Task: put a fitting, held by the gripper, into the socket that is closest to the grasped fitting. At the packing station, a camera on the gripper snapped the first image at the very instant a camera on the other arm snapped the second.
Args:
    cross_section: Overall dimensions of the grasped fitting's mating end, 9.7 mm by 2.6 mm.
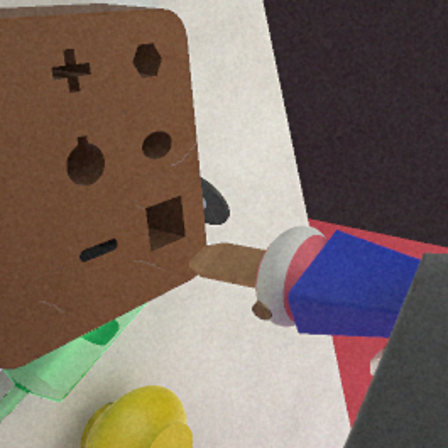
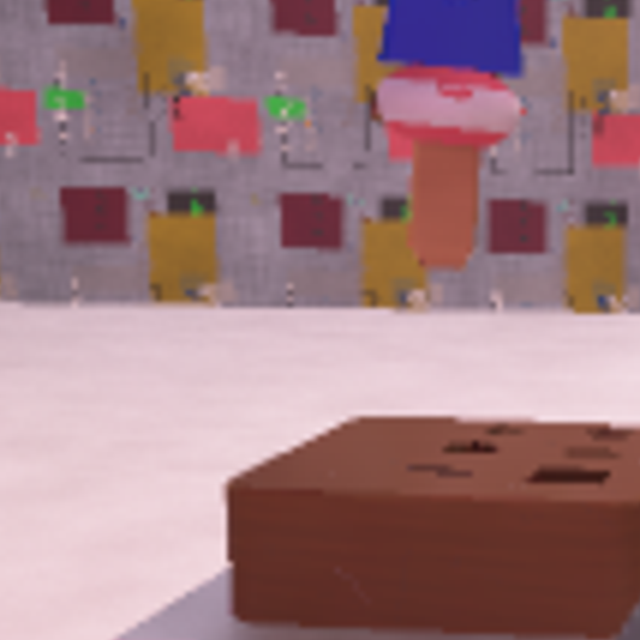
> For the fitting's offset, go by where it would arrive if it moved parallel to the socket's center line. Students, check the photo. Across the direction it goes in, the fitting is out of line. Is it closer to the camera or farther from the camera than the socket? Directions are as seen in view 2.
Farther
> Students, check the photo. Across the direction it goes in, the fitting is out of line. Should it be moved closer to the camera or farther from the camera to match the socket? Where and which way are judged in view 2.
Closer
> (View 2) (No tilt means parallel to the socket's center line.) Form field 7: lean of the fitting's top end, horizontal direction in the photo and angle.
Right, 3.8°
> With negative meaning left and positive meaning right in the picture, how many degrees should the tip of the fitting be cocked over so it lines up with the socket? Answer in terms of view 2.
3.8°
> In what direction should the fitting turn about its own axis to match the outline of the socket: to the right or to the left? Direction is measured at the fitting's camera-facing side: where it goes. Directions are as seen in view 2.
Left
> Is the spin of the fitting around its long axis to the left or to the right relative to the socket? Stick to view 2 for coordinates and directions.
Right
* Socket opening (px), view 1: x=99, y=250
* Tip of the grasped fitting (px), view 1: x=198, y=256
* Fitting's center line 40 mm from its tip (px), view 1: x=375, y=291
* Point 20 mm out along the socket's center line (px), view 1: x=168, y=268
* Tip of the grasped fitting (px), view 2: x=441, y=268
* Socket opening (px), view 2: x=440, y=470
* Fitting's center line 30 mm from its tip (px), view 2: x=451, y=55
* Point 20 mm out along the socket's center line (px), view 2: x=437, y=335
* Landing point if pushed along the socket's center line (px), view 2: x=445, y=465
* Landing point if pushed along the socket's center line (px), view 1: x=94, y=230
